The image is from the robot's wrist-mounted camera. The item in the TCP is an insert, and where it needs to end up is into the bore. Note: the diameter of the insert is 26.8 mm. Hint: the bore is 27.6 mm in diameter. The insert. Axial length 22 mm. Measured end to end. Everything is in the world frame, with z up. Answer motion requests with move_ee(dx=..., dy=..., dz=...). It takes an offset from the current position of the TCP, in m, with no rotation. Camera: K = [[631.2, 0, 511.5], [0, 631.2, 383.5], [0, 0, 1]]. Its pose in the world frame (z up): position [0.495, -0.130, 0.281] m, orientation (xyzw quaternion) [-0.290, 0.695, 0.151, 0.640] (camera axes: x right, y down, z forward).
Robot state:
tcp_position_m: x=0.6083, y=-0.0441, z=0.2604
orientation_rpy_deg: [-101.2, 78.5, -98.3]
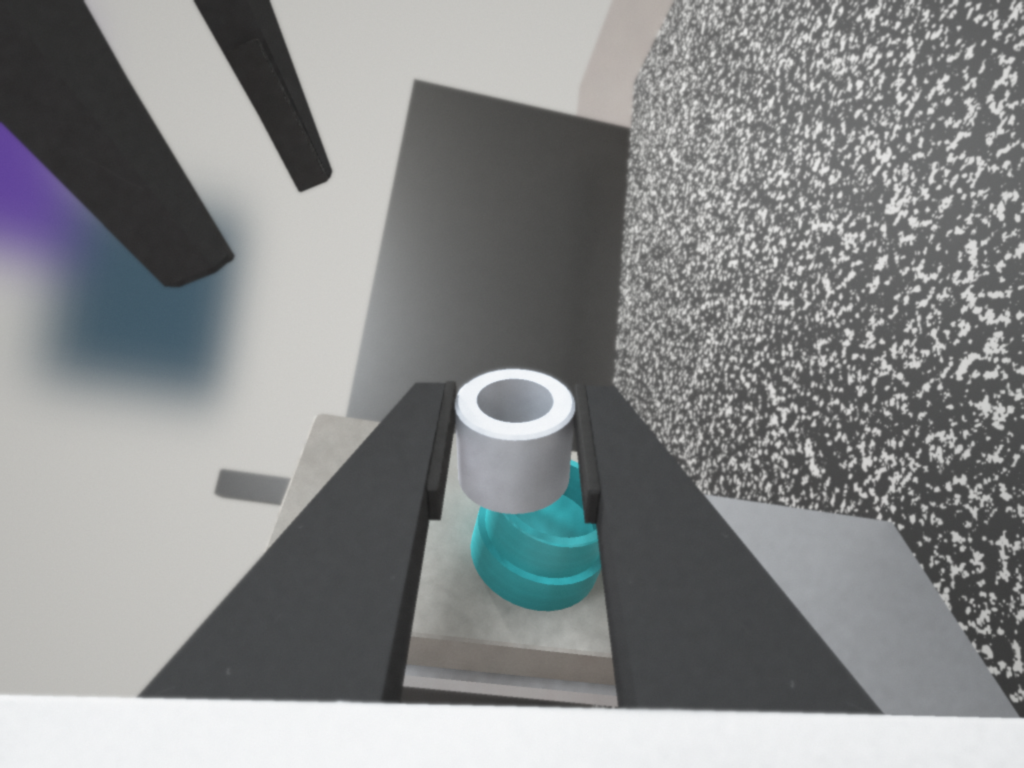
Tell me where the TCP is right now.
x=0.6083, y=-0.0441, z=0.2604
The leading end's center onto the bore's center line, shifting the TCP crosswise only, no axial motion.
move_ee(dx=0.0057, dy=0.0001, dz=-0.0137)
